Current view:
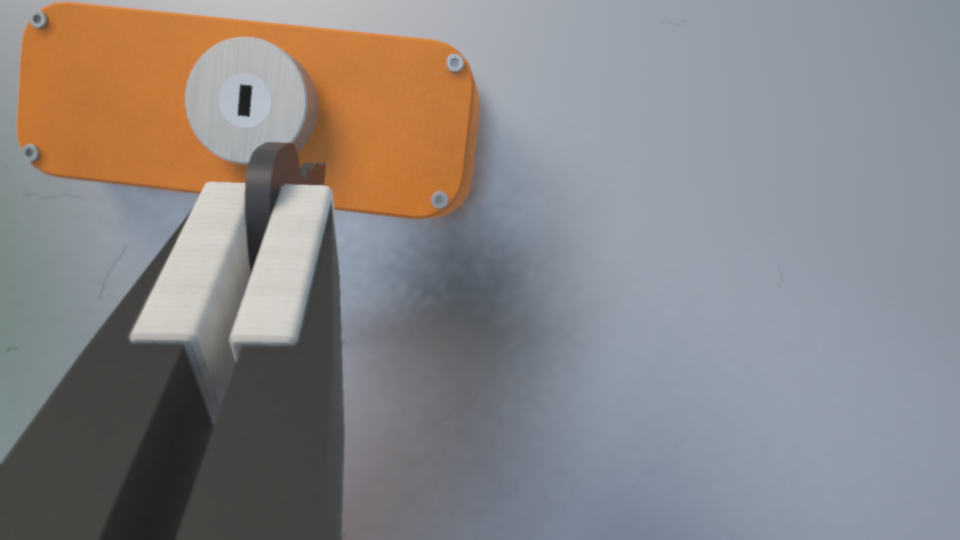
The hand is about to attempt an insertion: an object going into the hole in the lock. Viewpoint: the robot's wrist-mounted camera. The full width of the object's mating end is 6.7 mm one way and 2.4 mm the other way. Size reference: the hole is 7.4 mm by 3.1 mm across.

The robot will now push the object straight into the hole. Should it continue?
Not yet. Tilt the object's rear end 12° up in the image and 10° away from the camera, pivoting on its tip. Turn it 4° clockwise, as seen from its rear end. Shift the object 8.7 mm up in the image and 27.7 mm away from the camera. Then guide it straight in.
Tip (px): (319, 167)
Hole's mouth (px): (244, 100)
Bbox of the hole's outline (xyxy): [237, 84, 252, 117]
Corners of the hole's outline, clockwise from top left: (239, 84), (252, 85), (249, 117), (237, 115)
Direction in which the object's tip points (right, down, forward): [-0.05, -0.32, 0.95]
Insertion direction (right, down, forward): [0.06, -0.07, 1.00]
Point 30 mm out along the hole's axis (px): (179, 74)
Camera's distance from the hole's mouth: 16.5 cm
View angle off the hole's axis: 24°

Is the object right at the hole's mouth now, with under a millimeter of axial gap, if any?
No
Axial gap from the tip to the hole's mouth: 19.7 mm
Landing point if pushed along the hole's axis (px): (344, 172)
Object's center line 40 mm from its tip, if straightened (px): (237, 149)
